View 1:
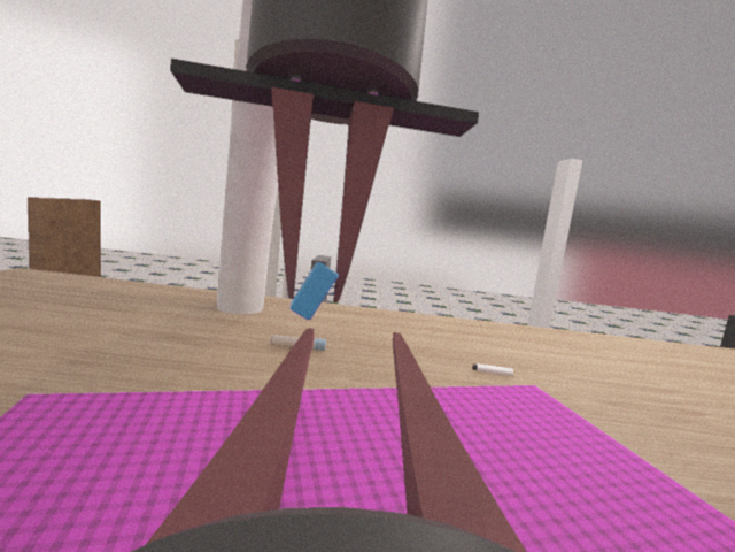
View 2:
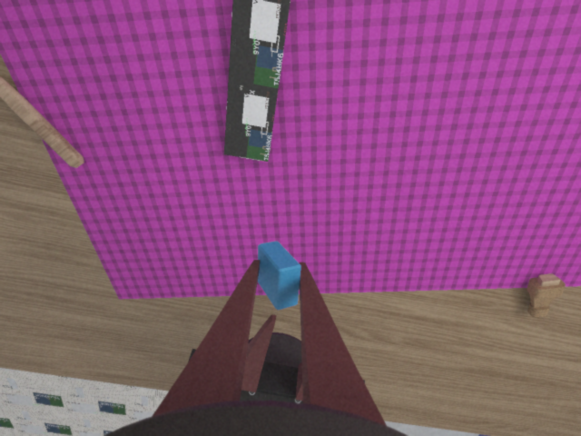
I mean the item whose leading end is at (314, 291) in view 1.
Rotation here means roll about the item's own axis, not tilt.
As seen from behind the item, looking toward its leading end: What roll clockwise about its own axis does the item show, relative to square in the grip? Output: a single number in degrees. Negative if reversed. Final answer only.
-27
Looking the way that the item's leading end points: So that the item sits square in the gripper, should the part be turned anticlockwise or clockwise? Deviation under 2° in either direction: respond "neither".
Clockwise
